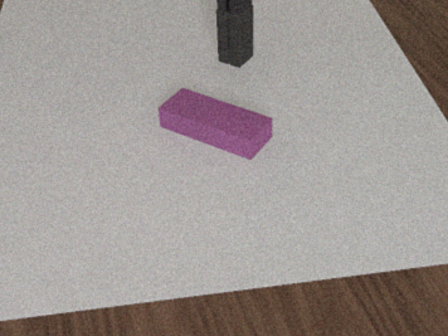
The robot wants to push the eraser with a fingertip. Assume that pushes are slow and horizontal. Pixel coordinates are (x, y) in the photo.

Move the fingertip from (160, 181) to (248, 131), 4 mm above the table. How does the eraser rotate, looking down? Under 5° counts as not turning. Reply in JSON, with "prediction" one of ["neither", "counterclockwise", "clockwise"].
{"prediction": "counterclockwise"}
